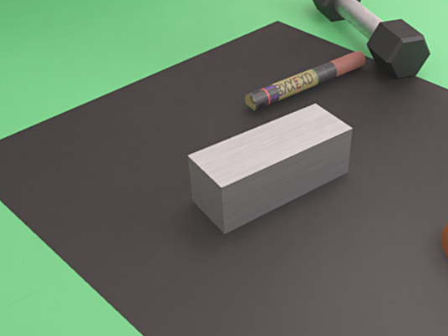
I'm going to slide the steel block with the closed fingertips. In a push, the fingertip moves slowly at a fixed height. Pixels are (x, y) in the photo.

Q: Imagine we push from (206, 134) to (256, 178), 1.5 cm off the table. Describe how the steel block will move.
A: It slides, and turns counterclockwise by about 20° (seen from above).
